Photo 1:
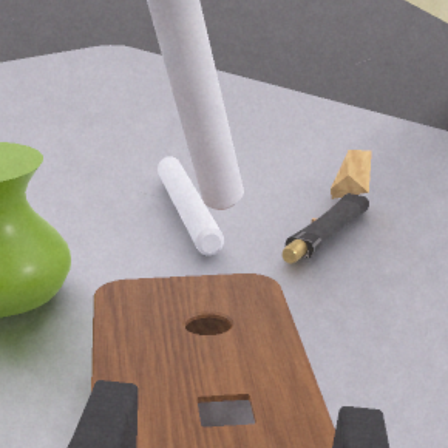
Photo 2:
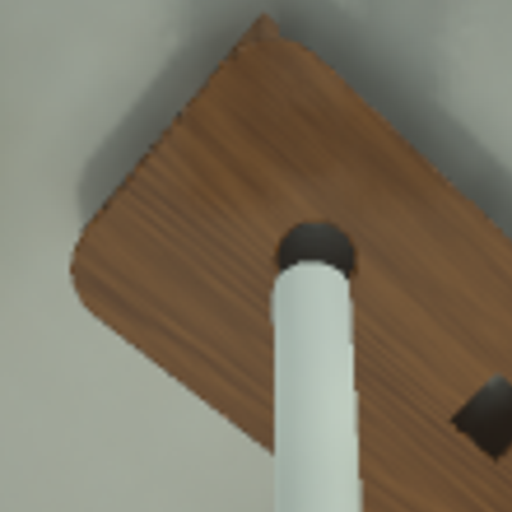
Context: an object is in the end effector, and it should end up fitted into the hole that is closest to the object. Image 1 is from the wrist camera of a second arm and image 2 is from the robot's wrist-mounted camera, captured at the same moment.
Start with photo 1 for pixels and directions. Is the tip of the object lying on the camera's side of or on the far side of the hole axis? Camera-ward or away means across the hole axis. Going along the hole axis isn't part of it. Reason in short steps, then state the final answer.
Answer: Photo 1: tip at (224, 201), hole at (208, 323)
Photo 2: tip at (311, 284), hole at (316, 262)
Let g be the gap along the axis, d the offset away from photo 1's camera, and s the offset to the right in photo 1
s ≈ 4.4 mm
In photo 1 it looks 29.7 mm out along the axis: 0.88 g + 0.47 d - 0.01 s = 29.7
In photo 2 it looks 2.9 mm out along the axis: 0.36 g - 0.74 d - 0.57 s = 2.9
Solving: g = 29.9 mm, d = 7.3 mm
Final answer: far side
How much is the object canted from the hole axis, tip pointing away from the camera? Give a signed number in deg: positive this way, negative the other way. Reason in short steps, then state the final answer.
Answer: If it were straight, the object would be seen about 70° from end-on
It's seen about 57° from end-on
Its back end leans 70 - 57 = 13° towards the camera, so its tip points away from the camera
Final answer: 13
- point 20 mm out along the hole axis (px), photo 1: (207, 250)
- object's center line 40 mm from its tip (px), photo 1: (183, 40)
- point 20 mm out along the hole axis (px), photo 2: (320, 313)
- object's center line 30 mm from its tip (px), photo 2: (316, 447)
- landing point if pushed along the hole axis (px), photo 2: (305, 210)
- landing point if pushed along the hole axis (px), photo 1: (224, 310)
